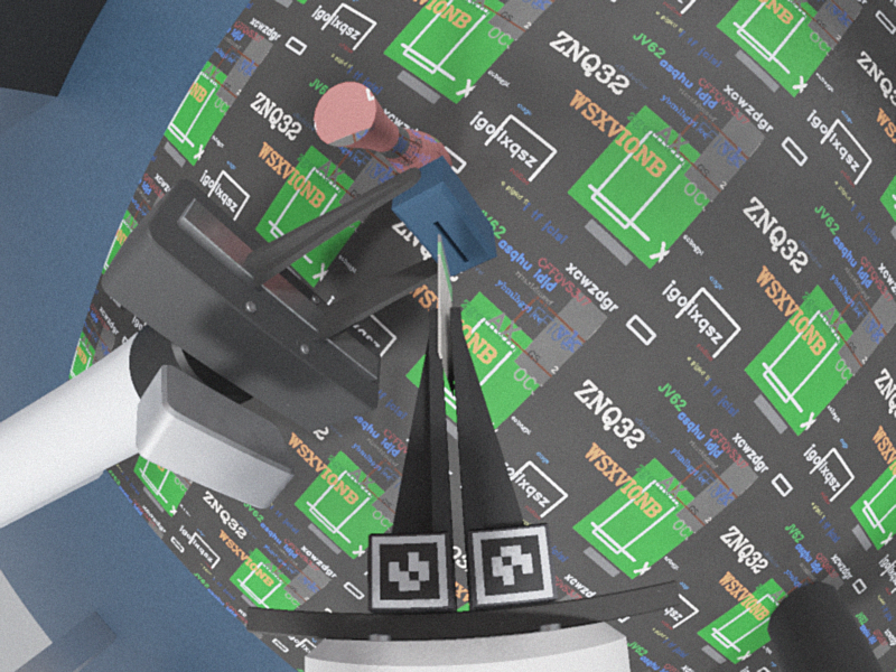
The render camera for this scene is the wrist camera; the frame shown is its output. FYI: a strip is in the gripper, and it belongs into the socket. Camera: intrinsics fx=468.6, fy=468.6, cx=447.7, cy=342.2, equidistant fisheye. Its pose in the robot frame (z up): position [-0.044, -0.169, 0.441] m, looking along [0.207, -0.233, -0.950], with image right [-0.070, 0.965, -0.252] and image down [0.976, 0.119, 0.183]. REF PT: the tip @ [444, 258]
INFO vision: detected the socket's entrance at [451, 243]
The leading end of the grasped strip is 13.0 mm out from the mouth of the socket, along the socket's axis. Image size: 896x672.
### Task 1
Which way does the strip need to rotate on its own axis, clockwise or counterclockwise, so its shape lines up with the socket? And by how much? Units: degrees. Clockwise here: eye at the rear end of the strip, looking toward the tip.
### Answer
22 degrees counterclockwise
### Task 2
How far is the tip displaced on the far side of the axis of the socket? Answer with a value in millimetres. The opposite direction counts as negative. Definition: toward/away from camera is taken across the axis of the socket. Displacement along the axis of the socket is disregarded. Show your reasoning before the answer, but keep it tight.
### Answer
Tip at [444, 258], socket at [451, 243]
Gap along the axis ≈ 13.0 mm
Pushed straight in, it lands at [444, 235]
Its miss has a component of 8.2 px closer to the camera
Scale that way ≈ 2.16 px/mm
Offset = 8.2 / 2.16 = 3.8 mm
So: -3.8
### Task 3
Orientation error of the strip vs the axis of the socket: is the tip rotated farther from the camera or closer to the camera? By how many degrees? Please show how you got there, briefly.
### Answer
If it were straight, the strip would be seen about 41° from end-on
It's seen about 41° from end-on
Its rear end leans 41 - 41 = 0°
So: 0 degrees
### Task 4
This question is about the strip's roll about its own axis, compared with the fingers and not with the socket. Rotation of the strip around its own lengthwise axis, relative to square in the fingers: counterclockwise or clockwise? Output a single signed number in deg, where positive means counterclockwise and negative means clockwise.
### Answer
8
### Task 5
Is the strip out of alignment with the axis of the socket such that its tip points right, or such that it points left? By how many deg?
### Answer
0 degrees
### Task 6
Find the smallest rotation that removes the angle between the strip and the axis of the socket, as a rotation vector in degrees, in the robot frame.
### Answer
[0, 0, 0]
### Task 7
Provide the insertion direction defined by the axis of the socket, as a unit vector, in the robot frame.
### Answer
[-0.62, -0.25, -0.74]
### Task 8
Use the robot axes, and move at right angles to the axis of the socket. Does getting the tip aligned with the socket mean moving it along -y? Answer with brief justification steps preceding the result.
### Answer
Move right ≈ 2.6 mm, along [-0.10, 0.96, -0.25]
Move farther from the camera ≈ 3.8 mm, along [0.77, -0.09, -0.63]
y: 2.6 × 0.96 + 3.8 × -0.09 = 2.2 mm
So: no
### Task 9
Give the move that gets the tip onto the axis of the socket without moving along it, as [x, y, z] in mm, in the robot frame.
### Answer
[2.7, 2.1, -3.0]
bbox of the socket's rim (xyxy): [433, 221, 469, 263]
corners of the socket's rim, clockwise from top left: [433, 223], [437, 221], [469, 261], [464, 263]
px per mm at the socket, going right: 2.7
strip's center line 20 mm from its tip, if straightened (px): [445, 301]
